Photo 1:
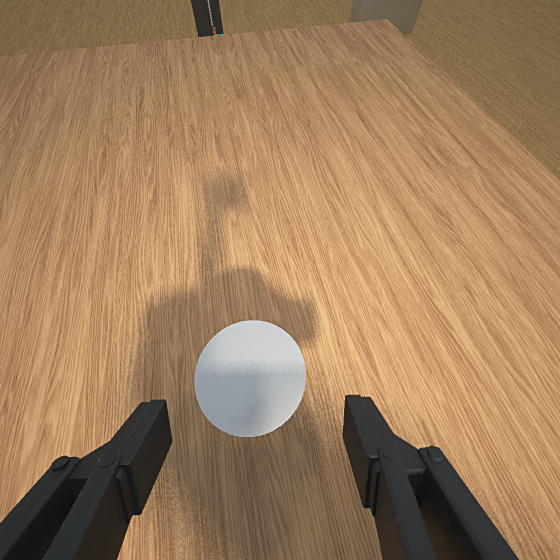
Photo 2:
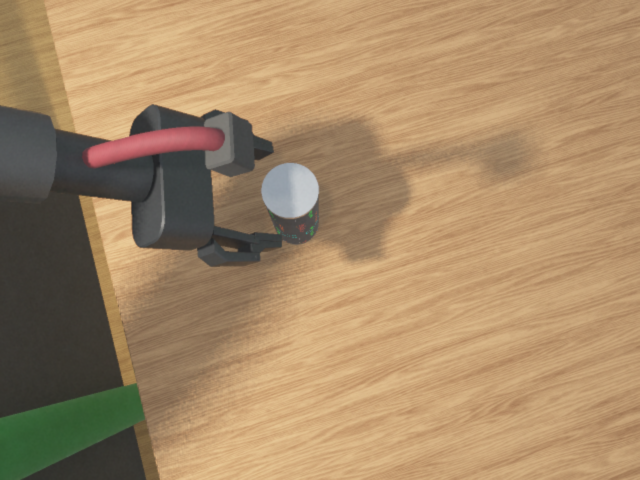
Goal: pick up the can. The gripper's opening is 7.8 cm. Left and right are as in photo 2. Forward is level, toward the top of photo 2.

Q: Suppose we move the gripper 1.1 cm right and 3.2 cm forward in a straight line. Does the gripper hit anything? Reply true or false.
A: true
